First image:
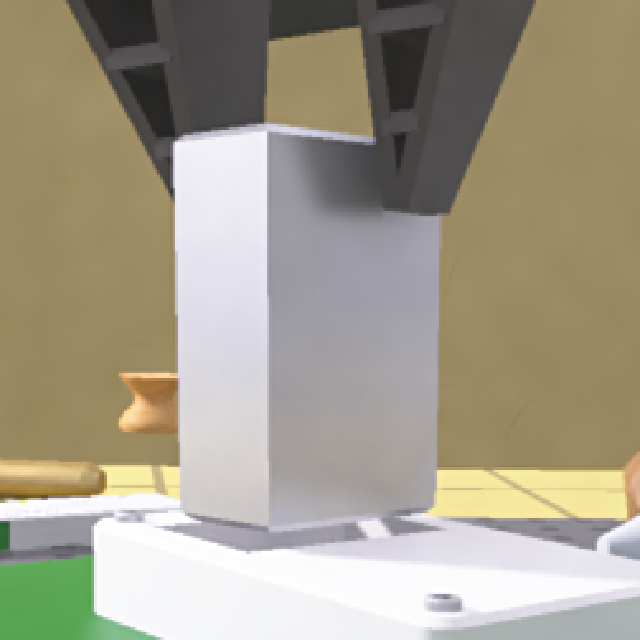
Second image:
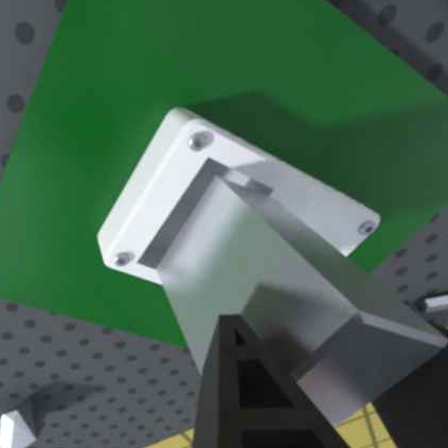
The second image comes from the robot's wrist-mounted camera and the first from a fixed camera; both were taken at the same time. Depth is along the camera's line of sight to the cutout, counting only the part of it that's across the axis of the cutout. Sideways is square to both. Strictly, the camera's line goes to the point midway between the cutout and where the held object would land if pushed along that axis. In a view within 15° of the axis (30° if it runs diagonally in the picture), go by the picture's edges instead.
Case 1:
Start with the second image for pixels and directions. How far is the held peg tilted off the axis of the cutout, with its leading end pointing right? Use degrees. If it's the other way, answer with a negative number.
1
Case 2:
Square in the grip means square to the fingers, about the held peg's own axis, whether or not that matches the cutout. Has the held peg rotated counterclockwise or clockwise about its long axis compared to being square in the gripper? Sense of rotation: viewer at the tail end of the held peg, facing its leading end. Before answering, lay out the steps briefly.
Across its leading end, its midline runs from [183, 272] to [241, 189]
Square in the fingers, that would run from [200, 274] to [221, 185]
So it's rolled about 22° clockwise
=> Clockwise
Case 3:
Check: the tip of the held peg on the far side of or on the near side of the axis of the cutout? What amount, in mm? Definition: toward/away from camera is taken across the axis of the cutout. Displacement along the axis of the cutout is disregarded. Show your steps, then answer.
The second image: leading end at [210, 233], cutout at [201, 228]
The first image: leading end at [311, 516], cutout at [301, 527]
Let g be the gap along the axis, d the offset away from the second image's camera, and s the offset to the right in the second image
s ≈ 1.0 mm
In the second image it looks 3.1 mm out along the axis: 0.64 g + 0.77 d = 3.1
In the first image it looks 1.9 mm out along the axis: 0.98 g - 0.17 d + 0.04 s = 1.9
Solving: g = 2.3 mm, d = 2.1 mm
=> 2.1 mm to the far side
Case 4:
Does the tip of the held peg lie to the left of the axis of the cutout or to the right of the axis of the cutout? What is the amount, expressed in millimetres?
1.0 mm right
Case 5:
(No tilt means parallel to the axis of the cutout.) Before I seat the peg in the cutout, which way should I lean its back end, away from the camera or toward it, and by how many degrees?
Away from the camera, by 2 degrees.
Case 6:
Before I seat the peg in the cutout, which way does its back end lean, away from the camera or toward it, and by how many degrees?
Toward the camera, by 2 degrees.
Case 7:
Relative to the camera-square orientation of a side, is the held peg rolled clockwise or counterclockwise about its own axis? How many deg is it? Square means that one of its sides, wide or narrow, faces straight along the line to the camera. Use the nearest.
28° counterclockwise
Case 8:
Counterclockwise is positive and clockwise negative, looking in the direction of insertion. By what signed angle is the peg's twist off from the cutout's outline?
+3°
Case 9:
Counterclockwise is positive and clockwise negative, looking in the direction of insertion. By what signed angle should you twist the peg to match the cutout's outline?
-3°
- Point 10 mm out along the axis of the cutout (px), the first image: [302, 467]
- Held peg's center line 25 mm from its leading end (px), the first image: [310, 361]
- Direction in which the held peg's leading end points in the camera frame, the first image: [-0.01, 0.98, 0.20]
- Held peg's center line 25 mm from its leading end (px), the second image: [245, 281]
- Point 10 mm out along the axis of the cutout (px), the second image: [214, 244]
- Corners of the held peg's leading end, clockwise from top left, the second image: [215, 178], [266, 199], [206, 279], [159, 265]
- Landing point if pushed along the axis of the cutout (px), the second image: [207, 230]
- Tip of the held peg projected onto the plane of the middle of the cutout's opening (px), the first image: [310, 529]
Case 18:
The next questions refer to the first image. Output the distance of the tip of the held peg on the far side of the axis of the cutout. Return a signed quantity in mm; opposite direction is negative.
-1.9
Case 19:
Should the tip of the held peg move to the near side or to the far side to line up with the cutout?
Far side
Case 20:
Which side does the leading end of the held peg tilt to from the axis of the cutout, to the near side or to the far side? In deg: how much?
2° to the near side
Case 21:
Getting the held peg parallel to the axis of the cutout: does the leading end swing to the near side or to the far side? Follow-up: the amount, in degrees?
2° to the far side
